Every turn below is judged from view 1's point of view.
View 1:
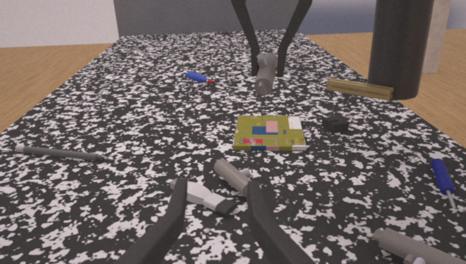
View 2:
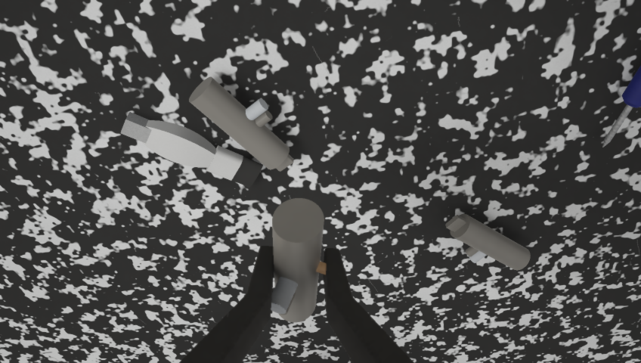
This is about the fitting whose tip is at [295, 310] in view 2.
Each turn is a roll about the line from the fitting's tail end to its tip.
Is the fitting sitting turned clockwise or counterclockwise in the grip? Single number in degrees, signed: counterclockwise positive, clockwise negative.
21
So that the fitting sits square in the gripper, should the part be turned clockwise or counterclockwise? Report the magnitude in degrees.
21° clockwise
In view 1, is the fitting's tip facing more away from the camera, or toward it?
toward
